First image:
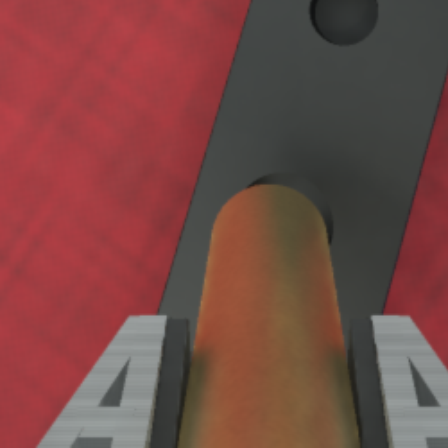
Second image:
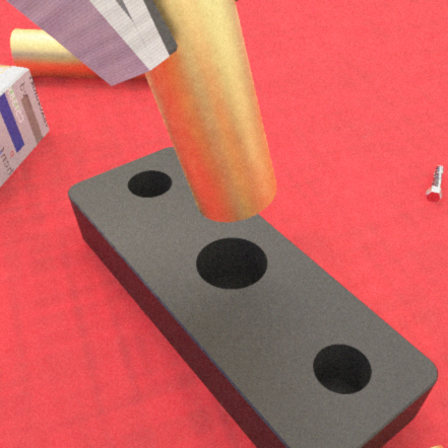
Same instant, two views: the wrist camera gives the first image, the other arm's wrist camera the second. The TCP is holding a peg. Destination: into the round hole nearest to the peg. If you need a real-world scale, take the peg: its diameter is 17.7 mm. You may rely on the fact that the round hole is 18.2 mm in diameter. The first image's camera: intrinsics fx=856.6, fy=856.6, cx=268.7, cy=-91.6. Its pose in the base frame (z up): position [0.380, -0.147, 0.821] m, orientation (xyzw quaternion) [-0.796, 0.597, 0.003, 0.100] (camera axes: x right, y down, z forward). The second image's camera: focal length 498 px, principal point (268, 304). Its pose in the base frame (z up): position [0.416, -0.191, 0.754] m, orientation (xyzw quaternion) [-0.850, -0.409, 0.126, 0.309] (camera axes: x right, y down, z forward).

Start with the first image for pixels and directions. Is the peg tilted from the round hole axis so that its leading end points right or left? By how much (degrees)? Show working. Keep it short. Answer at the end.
Leading end at (269, 241)
30 mm back along its center line: (269, 350)
If it were straight, that would be at (237, 297)
The difference has a component of 30.6 px right
At about 8.4 px/mm, that's 30.6 / 8.4 = 3.6 mm
Its tail end leans asin(3.6 / 30) = 7° that way, so its leading end points left
Final answer: left, 7°
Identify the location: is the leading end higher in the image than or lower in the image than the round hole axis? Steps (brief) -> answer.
Leading end at (269, 241), round hole at (282, 225)
Gap along the axis ≈ 23.0 mm
Pushed straight in, it lands at (285, 212)
Its miss has a component of 12.8 px toward the top of the picture
Scale that way ≈ 5.84 px/mm
Offset = 12.8 / 5.84 = 2.2 mm
Final answer: higher
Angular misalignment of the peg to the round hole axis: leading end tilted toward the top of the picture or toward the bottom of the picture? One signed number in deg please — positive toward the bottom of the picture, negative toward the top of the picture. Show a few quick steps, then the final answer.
Leading end at (269, 241)
30 mm back along its center line: (269, 350)
If it were straight, that would be at (237, 297)
The difference has a component of 53.7 px toward the bottom of the picture
At about 9.02 px/mm, that's 53.7 / 9.02 = 6.0 mm
Its tail end leans asin(6.0 / 30) = 12° that way, so its leading end points toward the top of the picture
Final answer: -12
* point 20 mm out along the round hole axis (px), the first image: (268, 251)
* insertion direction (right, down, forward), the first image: [0.12, 0.16, 0.98]
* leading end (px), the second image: (236, 194)
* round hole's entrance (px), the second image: (232, 262)
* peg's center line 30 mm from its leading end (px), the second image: (193, 54)
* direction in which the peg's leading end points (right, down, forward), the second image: [0.20, 0.62, 0.76]
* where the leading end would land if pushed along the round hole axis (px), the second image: (237, 267)
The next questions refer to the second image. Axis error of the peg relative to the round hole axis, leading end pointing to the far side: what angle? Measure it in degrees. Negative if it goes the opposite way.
-1
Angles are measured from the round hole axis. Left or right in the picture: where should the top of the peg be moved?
Right
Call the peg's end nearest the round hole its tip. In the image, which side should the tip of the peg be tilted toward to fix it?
Left
